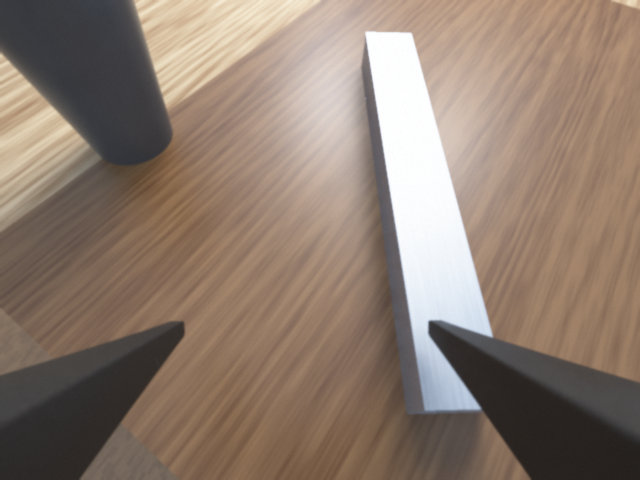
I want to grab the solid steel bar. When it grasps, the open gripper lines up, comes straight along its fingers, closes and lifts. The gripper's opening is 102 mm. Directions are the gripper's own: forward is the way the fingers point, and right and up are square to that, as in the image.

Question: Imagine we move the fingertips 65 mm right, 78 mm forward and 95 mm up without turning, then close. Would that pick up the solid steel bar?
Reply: No.

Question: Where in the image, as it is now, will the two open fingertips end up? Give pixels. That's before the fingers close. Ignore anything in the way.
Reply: [330, 134] and [491, 137]

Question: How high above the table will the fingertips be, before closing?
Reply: 30 mm

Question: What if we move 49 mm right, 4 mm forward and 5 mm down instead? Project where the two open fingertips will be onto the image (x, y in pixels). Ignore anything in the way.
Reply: [303, 336] and [533, 334]

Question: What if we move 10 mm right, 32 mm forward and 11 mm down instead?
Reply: [228, 327] and [424, 326]
